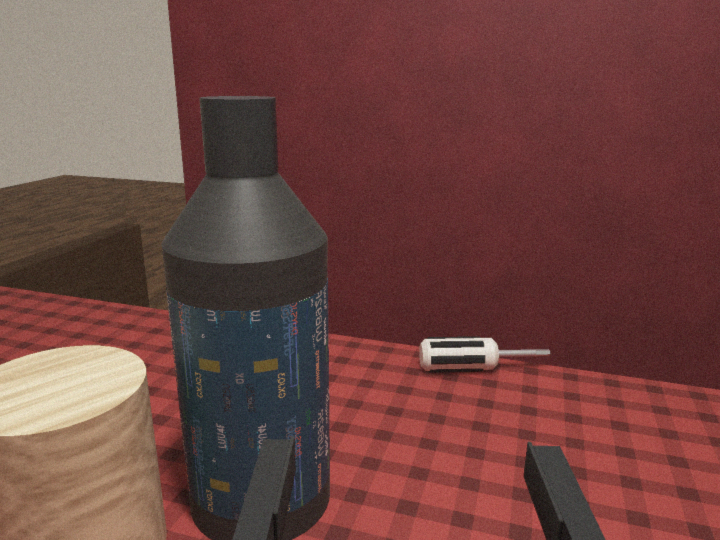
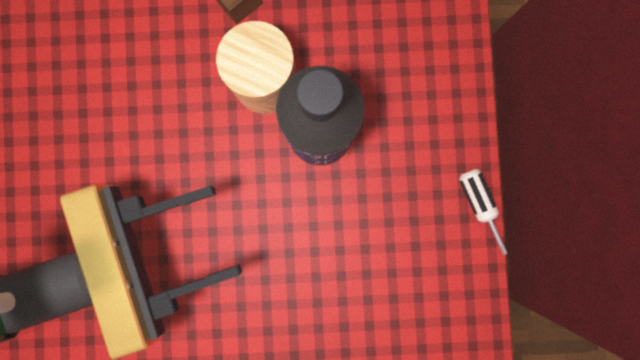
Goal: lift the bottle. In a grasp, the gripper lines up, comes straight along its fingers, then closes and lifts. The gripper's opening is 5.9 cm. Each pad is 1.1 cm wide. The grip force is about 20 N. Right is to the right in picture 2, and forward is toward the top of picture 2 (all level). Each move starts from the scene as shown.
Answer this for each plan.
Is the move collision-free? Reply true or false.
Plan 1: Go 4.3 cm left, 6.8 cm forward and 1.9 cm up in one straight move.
true
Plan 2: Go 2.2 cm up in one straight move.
true
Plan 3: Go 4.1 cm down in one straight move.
true
